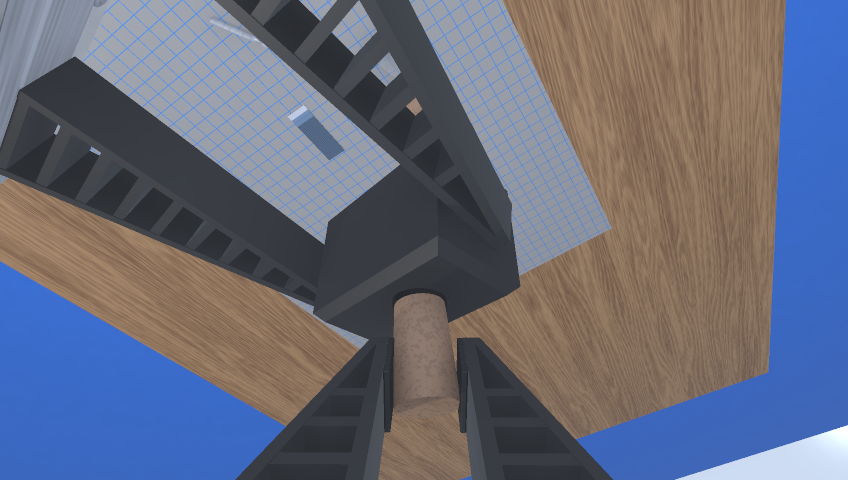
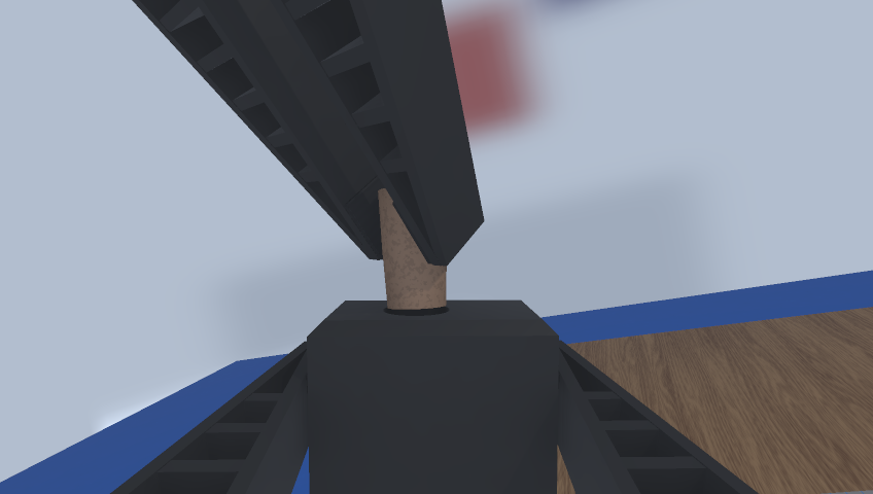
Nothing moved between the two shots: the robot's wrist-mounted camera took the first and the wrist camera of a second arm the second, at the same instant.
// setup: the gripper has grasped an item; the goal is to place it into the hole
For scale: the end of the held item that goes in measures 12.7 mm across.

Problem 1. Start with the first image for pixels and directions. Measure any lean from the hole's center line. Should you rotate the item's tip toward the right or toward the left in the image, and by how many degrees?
Toward the right, 5°
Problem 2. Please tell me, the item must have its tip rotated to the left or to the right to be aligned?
To the right.
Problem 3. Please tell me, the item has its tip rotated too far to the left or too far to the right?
Too far to the left.
